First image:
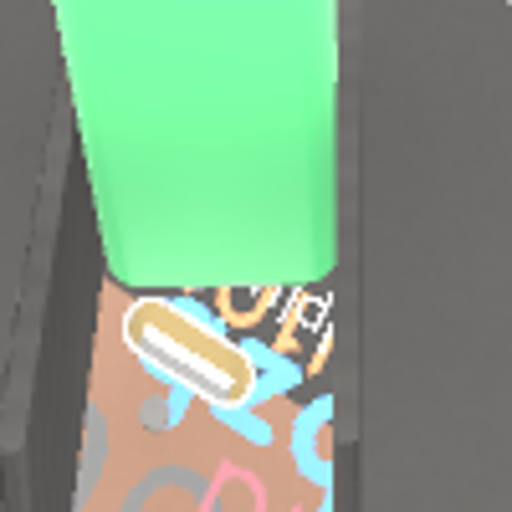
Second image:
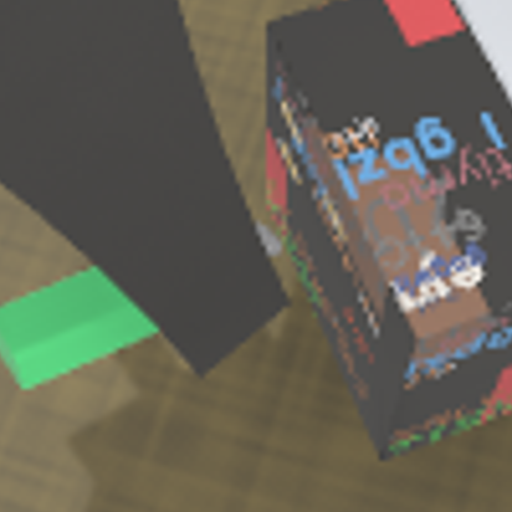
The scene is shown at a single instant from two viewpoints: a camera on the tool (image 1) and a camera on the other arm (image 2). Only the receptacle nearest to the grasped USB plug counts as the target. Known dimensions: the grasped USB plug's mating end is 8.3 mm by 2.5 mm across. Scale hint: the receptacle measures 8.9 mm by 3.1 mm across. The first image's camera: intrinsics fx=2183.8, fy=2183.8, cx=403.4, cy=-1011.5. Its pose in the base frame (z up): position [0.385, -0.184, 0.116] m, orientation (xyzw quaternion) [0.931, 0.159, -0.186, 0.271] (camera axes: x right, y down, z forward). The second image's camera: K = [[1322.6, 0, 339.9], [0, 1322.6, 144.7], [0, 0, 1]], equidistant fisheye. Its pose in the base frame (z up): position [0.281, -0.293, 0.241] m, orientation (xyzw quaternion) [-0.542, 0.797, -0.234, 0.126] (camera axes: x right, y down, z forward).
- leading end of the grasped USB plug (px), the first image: [231, 267]
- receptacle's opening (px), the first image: [189, 351]
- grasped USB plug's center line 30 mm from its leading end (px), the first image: [204, 36]
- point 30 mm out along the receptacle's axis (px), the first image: [261, 118]
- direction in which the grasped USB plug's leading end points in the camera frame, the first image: [0.00, 0.78, 0.62]
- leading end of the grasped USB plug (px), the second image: [270, 236]
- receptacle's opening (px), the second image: [334, 216]
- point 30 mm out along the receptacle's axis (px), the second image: [160, 275]
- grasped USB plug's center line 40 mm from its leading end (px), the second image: [47, 332]
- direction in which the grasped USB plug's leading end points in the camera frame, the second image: [0.84, -0.35, 0.42]
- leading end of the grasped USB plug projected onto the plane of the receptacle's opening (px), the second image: [332, 215]
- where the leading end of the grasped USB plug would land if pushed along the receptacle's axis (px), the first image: [207, 344]

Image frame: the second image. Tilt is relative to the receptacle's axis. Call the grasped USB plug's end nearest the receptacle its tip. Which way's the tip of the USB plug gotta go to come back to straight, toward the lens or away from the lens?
Toward

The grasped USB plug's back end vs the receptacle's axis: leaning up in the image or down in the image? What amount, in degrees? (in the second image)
down, 5°

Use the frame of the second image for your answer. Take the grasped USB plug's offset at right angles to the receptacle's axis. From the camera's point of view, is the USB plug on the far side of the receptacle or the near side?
The far side

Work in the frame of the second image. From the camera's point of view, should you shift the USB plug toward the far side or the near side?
The near side

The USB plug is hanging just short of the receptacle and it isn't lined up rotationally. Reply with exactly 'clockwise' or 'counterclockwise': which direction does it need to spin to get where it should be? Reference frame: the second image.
clockwise

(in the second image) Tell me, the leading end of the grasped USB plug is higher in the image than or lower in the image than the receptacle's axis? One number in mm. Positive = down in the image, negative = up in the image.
-0.3

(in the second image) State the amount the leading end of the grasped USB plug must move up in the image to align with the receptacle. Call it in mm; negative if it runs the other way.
-0.3

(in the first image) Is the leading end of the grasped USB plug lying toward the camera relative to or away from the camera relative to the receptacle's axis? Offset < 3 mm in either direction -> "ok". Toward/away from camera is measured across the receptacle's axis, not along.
ok
